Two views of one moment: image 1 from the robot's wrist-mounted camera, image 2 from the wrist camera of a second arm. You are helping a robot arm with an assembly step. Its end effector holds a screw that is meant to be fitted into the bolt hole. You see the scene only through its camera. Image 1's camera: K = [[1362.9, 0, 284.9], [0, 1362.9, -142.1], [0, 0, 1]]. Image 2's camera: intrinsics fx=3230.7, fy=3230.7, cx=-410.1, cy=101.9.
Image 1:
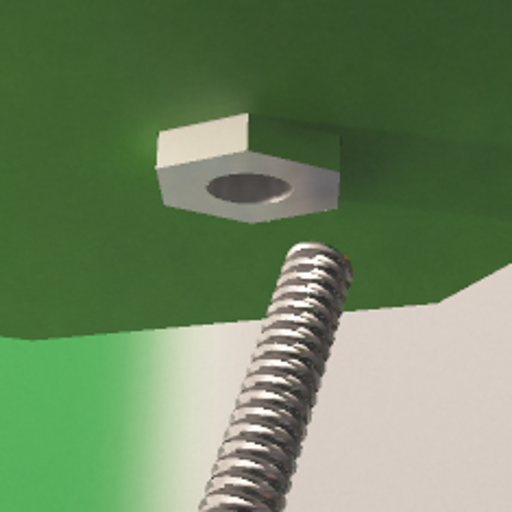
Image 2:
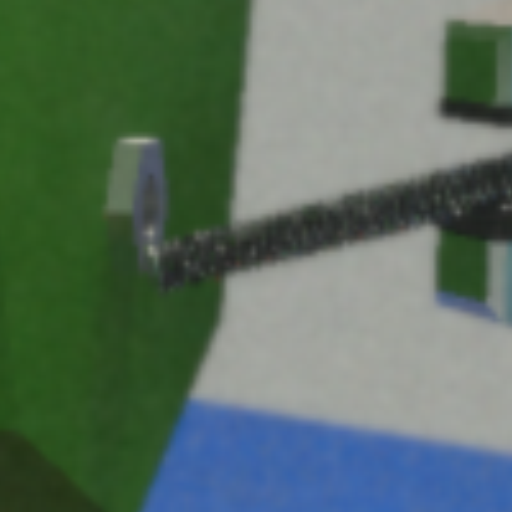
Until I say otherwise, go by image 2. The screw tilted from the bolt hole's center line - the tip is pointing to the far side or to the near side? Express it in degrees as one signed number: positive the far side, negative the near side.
-20
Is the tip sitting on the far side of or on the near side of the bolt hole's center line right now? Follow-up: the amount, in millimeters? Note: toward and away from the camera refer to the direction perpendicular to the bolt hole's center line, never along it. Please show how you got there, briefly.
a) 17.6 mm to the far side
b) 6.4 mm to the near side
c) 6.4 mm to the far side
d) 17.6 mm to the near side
Image 2: tip at [151, 270], bolt hole at [150, 205]
Image 1: tip at [320, 263], bolt hole at [249, 189]
Let g be the gap along the axis, d the offset away from image 2's camera, and s the offset downward in image 2
s ≈ 4.6 mm
In image 2 it looks 0.2 mm out along the axis: 0.97 g + 0.23 d = 0.2
In image 1 it looks 3.9 mm out along the axis: 0.94 g - 0.34 d + 0.02 s = 3.9
Solving: g = 1.7 mm, d = -6.4 mm
=> b
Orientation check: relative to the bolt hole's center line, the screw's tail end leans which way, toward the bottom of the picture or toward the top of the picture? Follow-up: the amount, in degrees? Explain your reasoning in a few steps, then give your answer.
Tip at [151, 270]
20 mm back along its center line: [426, 200]
If it were straight, that would be at [439, 283]
The difference has a component of 82.7 px toward the top of the picture
At about 14.38 px/mm, that's 82.7 / 14.38 = 5.8 mm
Its tail end leans asin(5.8 / 20) = 17° that way, so its tip points toward the bottom of the picture
=> 17 degrees up
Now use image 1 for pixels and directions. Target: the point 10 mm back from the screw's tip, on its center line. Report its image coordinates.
[271, 417]
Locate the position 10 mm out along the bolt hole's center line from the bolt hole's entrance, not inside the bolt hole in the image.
[241, 387]
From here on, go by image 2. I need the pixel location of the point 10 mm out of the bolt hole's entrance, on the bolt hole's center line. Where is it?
[287, 210]
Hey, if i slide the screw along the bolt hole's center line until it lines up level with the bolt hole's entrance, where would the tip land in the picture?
[127, 269]
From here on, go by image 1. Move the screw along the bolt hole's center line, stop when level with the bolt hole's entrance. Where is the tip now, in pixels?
[321, 232]
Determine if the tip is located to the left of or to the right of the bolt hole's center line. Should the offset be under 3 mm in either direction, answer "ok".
right
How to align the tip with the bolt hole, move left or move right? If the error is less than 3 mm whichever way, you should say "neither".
left
